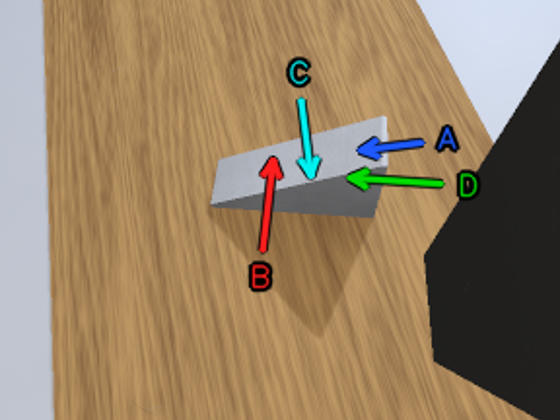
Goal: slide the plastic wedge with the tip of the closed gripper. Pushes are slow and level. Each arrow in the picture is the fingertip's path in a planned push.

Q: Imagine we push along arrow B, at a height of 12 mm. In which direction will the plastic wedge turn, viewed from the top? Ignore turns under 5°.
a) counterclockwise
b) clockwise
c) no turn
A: b
